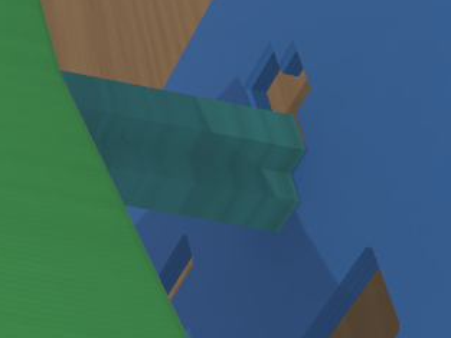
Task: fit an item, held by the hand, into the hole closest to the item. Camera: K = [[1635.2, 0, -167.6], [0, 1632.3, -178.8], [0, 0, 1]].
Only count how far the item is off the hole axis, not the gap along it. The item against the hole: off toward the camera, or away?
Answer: toward the camera

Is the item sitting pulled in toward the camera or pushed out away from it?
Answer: Pulled in toward the camera, 2.3 mm.

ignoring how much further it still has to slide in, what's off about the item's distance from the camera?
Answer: it's too close

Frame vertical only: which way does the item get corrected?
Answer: Toward the top

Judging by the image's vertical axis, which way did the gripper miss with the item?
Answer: Down

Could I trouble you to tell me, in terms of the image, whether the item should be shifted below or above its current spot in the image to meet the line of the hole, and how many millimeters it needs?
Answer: Above, 4.3 mm
